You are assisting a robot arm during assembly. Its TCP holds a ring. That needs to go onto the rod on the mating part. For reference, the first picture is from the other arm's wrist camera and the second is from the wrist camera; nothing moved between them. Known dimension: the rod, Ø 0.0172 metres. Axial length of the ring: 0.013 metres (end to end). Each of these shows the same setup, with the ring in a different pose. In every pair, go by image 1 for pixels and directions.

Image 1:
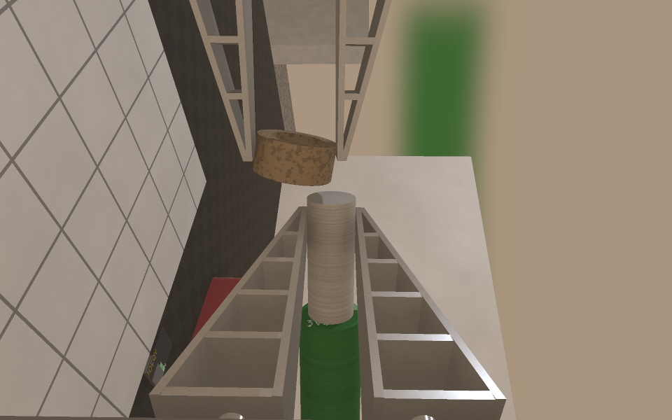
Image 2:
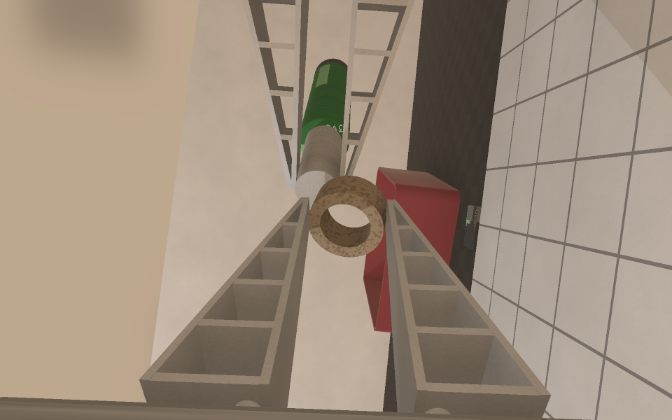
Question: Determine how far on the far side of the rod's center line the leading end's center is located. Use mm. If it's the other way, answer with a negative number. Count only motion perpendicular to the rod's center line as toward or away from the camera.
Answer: +2.6
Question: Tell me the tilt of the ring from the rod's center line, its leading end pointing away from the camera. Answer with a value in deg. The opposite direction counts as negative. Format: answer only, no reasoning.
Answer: 0
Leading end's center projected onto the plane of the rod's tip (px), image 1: [292, 195]
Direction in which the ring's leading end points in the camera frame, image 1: [-0.17, 0.94, 0.29]

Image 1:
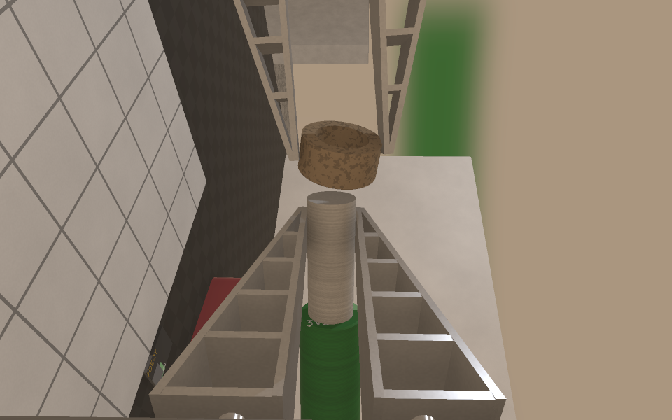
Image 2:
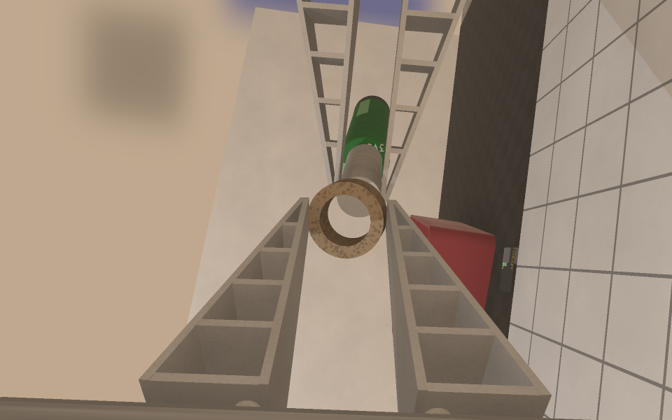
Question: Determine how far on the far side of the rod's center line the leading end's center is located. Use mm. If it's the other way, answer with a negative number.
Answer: +3.4
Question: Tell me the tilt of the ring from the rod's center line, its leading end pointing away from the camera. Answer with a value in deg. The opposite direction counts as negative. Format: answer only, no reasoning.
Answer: +14
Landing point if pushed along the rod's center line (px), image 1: [336, 194]
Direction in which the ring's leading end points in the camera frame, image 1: [-0.14, 0.84, 0.52]

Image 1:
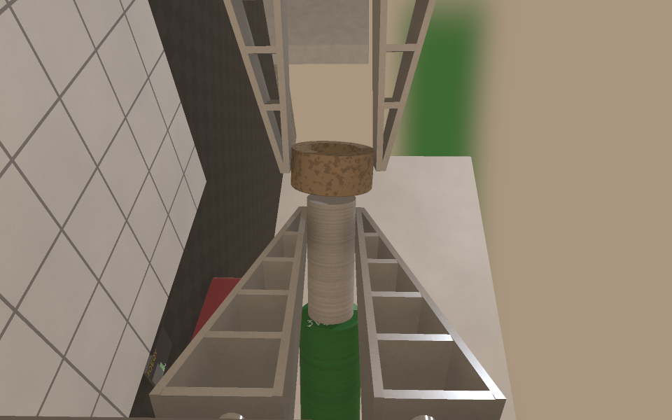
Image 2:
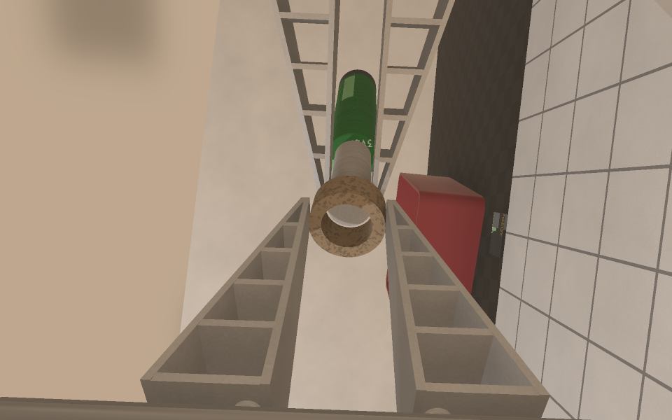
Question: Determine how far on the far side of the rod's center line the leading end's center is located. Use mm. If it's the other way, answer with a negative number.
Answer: -3.5
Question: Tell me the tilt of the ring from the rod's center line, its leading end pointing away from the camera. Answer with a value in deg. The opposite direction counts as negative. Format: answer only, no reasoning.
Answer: 0
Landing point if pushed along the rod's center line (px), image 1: [331, 200]
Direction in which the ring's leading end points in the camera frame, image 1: [-0.05, 0.95, 0.30]

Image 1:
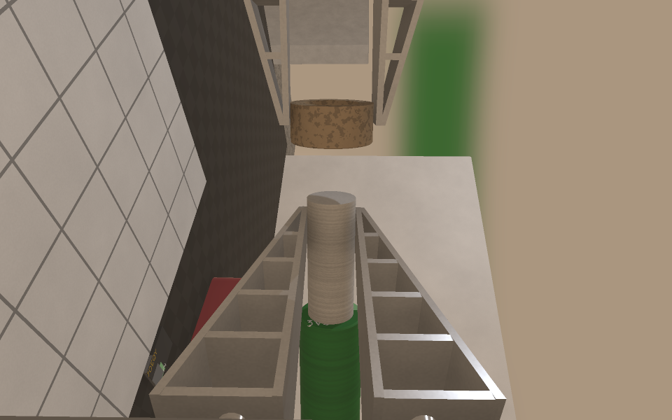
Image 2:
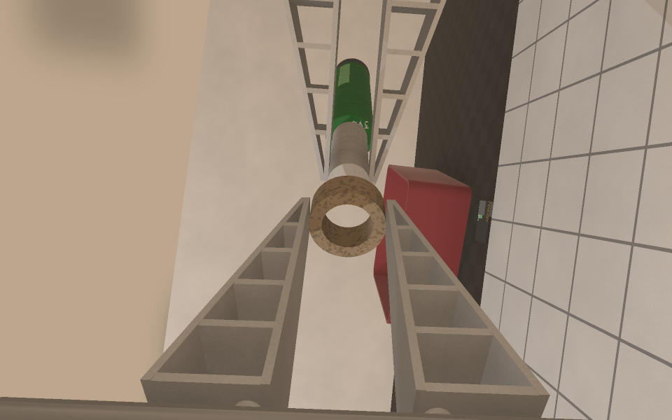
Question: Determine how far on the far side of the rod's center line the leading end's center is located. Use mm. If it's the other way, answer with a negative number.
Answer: 0.0
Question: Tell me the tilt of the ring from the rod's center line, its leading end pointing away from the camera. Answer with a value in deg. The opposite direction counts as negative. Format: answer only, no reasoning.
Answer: 0
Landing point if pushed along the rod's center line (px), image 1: [331, 197]
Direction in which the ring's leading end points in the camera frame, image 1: [-0.01, 0.95, 0.31]

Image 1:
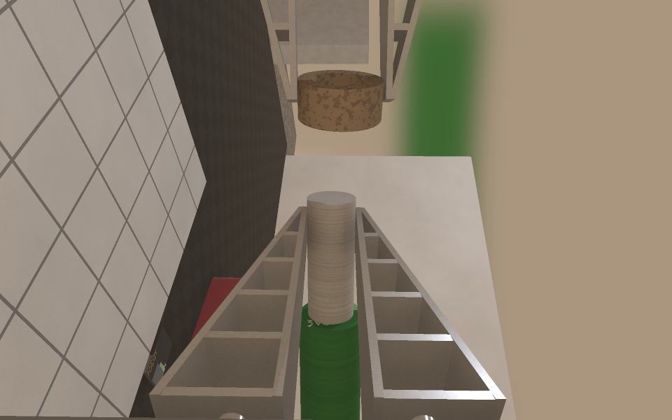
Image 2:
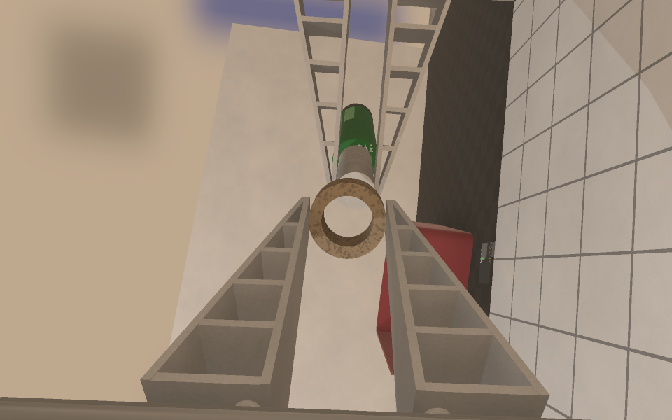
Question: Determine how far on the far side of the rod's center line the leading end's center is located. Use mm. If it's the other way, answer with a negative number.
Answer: -0.7
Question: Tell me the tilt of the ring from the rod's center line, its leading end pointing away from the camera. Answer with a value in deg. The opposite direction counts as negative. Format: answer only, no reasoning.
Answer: +10
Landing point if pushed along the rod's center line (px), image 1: [338, 198]
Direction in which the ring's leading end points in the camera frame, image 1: [-0.03, 0.88, 0.47]

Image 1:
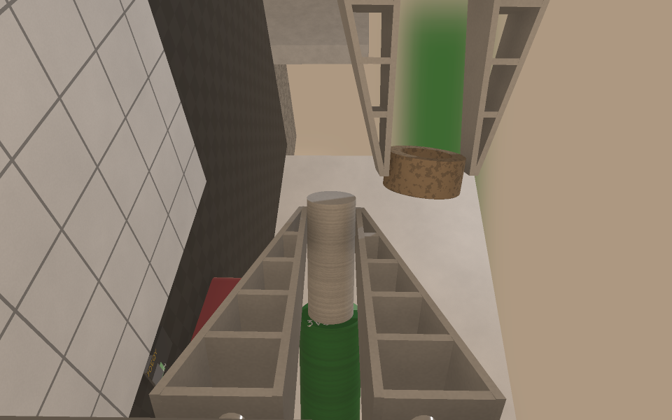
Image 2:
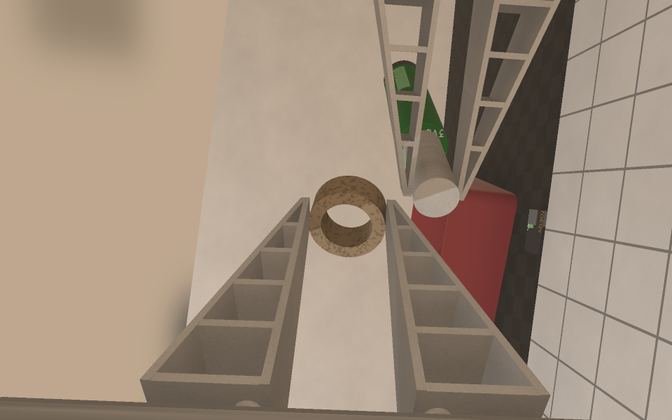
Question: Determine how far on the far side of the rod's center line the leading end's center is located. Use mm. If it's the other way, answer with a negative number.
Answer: +8.4
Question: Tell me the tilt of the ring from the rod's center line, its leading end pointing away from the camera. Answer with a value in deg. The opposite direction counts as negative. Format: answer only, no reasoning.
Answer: -1
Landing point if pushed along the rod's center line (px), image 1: [420, 194]
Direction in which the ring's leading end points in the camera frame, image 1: [-0.09, 0.95, 0.30]
